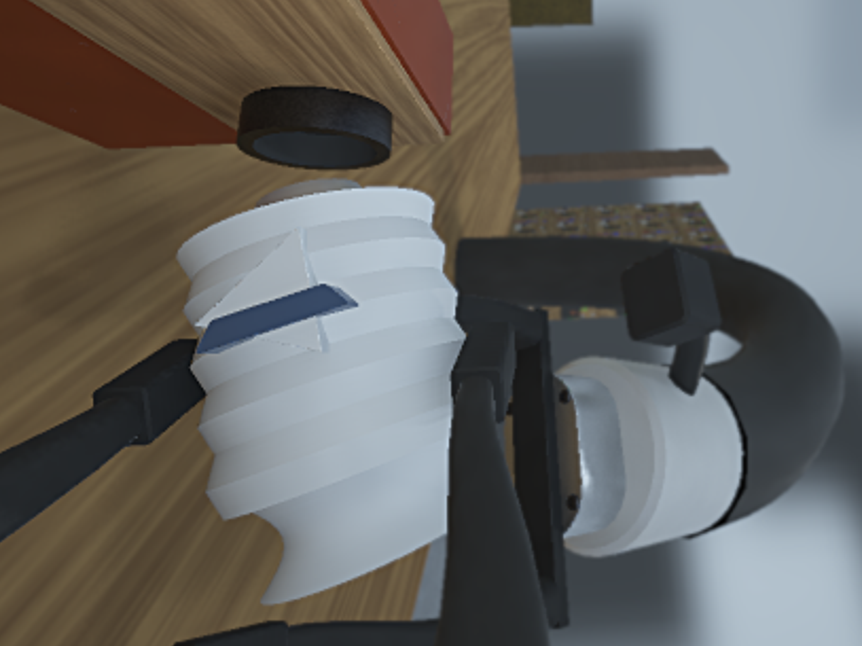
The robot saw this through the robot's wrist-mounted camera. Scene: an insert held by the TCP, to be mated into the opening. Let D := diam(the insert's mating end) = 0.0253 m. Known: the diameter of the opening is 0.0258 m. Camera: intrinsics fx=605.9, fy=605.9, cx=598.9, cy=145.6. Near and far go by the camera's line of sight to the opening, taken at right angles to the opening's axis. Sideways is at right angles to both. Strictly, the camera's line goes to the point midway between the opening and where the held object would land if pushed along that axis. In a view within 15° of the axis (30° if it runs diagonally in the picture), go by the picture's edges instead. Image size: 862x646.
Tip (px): (310, 198)
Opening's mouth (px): (317, 150)
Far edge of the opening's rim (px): (315, 166)
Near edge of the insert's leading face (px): (309, 180)
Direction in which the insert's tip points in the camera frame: [-0.32, -0.90, 0.30]
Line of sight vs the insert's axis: 70.3°
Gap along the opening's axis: 12.6 mm
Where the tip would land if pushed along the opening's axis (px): (315, 142)
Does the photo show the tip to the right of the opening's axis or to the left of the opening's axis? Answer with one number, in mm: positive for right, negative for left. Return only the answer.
-0.5
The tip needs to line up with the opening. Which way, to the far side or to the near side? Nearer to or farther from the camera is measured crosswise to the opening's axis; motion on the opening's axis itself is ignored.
Far side
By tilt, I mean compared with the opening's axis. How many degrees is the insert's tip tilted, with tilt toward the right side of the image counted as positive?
-14.3°
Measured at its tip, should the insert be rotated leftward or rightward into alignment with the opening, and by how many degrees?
Rightward, 14.3°
